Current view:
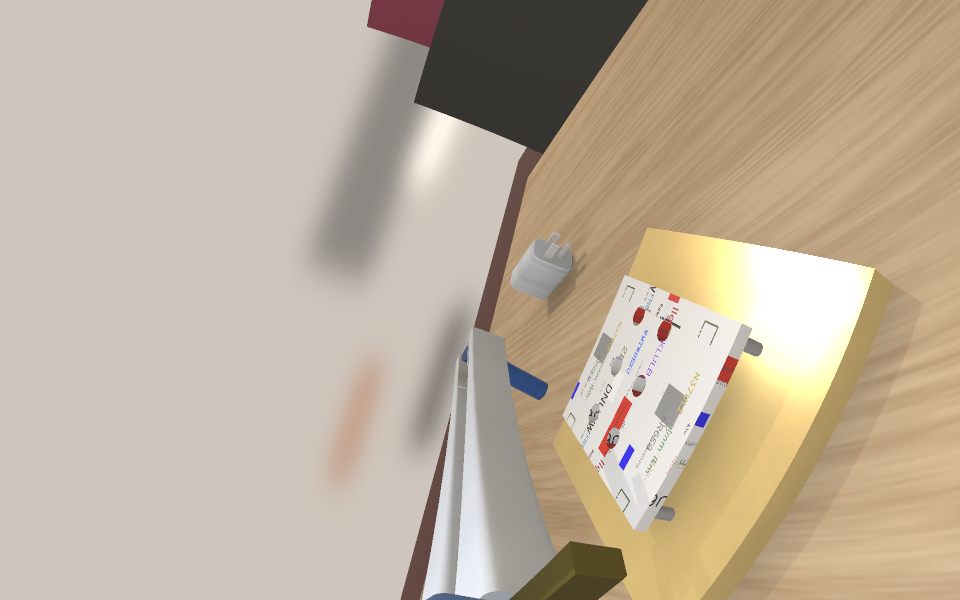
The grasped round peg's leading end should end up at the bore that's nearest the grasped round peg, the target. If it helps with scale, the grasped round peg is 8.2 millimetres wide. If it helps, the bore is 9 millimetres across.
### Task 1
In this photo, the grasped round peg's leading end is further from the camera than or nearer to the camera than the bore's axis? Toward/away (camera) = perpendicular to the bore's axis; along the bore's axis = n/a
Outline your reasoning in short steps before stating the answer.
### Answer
Tip at (541, 391), bore at (593, 413)
Gap along the axis ≈ 28.0 mm
Pushed straight in, it lands at (598, 408)
Its miss has a component of 2.4 px nearer to the camera
Scale that way ≈ 1.04 px/mm
Offset = 2.4 / 1.04 = 2.3 mm
Answer: Nearer
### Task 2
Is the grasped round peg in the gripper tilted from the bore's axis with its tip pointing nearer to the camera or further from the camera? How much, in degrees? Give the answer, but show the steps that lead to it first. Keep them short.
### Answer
If it were straight, the grasped round peg would be seen about 69° from end-on
It's seen about 62° from end-on
Its rear end leans 69 - 62 = 7° nearer to the camera, so its tip points further from the camera
Answer: Further, 7°
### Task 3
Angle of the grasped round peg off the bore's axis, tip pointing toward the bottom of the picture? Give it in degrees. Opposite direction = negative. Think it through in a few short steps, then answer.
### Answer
Tip at (541, 391)
30 mm back along its center line: (482, 359)
If it were straight, that would be at (475, 369)
The difference has a component of 11.4 px toward the top of the picture
At about 2.5 px/mm, that's 11.4 / 2.5 = 4.6 mm
Its rear end leans asin(4.6 / 30) = 9° that way, so its tip points toward the bottom of the picture
Answer: 9
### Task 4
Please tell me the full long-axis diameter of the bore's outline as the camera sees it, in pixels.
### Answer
20 px
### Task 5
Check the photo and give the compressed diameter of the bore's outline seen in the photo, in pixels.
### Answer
9 px
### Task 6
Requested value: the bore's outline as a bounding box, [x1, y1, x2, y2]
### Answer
[588, 403, 599, 423]
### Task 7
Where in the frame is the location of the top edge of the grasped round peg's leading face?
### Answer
(545, 382)
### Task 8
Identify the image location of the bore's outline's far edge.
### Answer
(589, 411)
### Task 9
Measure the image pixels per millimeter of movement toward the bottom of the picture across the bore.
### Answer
2.3
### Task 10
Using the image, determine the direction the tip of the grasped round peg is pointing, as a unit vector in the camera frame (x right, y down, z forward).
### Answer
[0.83, 0.48, 0.27]
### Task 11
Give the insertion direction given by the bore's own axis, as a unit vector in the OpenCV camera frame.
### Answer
[0.93, 0.34, 0.17]
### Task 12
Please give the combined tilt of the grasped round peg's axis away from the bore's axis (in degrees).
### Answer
12°
